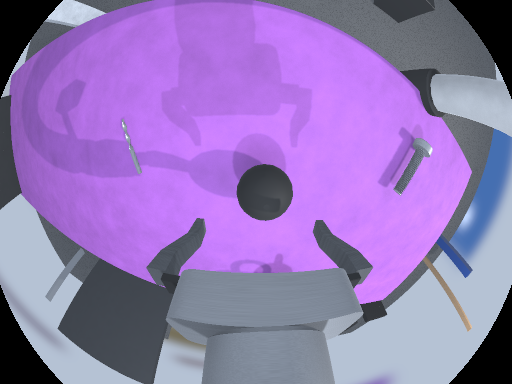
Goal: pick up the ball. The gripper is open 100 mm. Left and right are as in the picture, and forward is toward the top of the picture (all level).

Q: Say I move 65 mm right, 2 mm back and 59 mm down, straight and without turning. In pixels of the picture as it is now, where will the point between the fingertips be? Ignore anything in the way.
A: (311, 196)

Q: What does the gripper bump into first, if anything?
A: The ball

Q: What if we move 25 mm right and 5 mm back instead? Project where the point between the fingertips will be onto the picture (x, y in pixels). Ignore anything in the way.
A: (288, 230)

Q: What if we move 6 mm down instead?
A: (260, 223)

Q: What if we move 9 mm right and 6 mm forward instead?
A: (271, 221)

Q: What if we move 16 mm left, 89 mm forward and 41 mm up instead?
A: (231, 123)

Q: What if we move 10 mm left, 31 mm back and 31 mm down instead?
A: (250, 231)

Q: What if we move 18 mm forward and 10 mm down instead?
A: (260, 204)

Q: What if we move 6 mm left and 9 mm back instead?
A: (253, 234)

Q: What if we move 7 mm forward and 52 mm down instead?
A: (259, 193)
